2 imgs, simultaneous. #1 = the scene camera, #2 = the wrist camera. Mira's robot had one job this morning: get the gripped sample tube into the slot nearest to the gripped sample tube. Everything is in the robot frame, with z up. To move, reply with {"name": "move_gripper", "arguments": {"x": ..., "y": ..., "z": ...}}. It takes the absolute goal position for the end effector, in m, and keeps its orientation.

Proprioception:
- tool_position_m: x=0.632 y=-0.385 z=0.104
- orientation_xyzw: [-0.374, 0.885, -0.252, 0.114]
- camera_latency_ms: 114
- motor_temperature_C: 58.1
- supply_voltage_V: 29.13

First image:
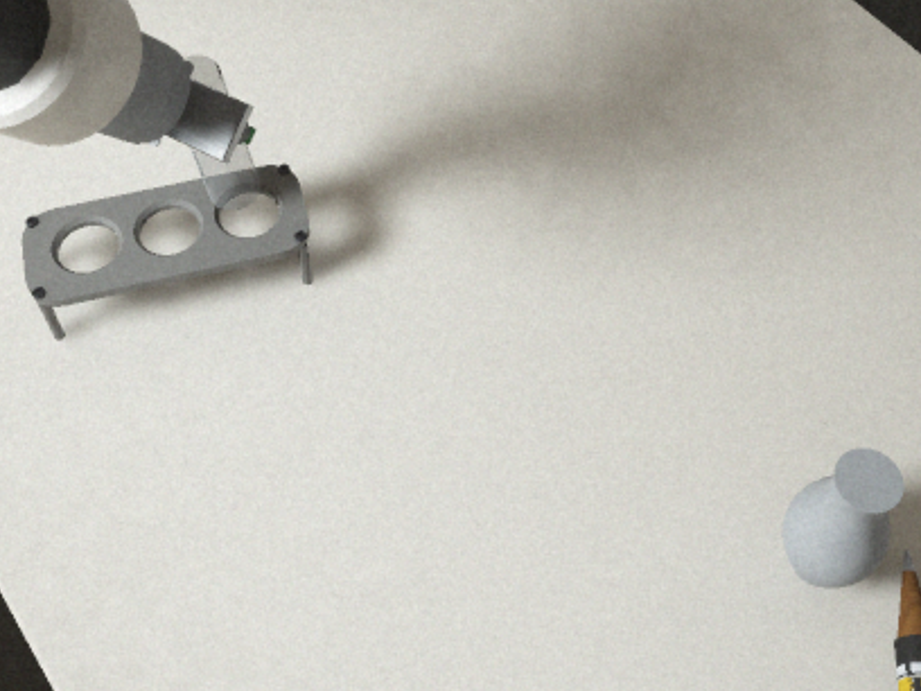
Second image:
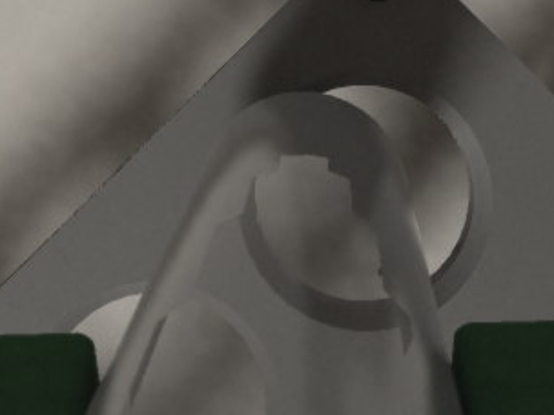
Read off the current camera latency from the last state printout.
114 ms
